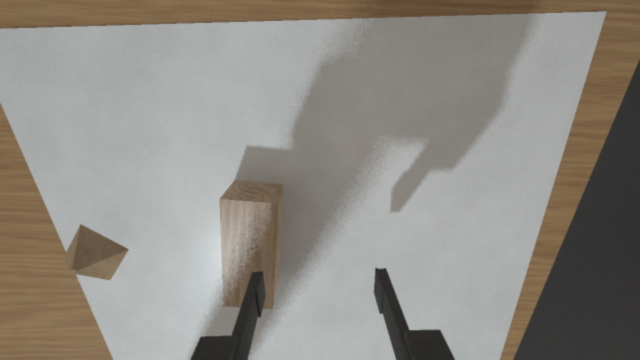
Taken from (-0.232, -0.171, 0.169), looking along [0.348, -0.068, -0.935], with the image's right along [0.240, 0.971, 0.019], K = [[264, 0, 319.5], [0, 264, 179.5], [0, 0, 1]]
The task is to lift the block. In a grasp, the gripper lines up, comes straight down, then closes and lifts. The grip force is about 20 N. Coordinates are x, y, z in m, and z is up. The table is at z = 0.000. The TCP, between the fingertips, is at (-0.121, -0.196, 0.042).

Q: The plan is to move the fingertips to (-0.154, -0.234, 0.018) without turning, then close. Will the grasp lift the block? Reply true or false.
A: true

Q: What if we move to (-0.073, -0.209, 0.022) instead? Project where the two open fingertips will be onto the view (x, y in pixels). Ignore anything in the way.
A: (273, 316) and (362, 314)

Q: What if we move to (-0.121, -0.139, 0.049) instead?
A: (360, 271) and (477, 268)

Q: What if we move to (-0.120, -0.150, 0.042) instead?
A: (339, 269) and (450, 266)

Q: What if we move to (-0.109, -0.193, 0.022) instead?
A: (279, 275) and (375, 272)

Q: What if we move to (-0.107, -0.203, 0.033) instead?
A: (264, 291) and (364, 288)
